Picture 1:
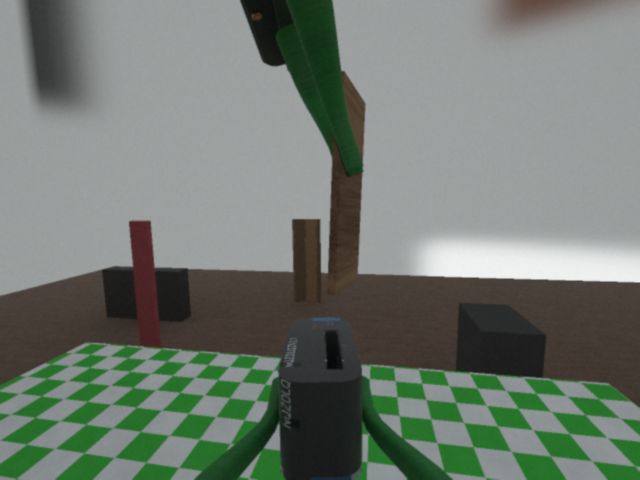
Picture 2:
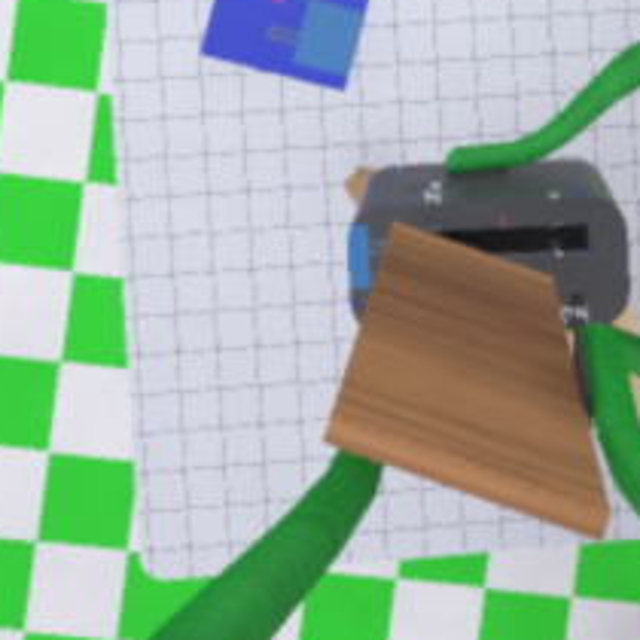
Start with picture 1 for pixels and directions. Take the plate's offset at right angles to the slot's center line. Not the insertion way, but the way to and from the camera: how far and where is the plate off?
9 mm too far from the camera
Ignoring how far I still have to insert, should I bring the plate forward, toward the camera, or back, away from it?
I should bring it forward.
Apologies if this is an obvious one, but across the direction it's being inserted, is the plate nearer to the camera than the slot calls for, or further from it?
further
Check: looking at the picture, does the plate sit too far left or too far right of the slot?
Too far right
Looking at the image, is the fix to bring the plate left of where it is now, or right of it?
The fix is to bring it left.
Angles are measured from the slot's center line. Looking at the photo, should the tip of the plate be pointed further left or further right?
It should be pointed further right.
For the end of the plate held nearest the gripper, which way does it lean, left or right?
right
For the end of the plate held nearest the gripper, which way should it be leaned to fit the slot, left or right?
left
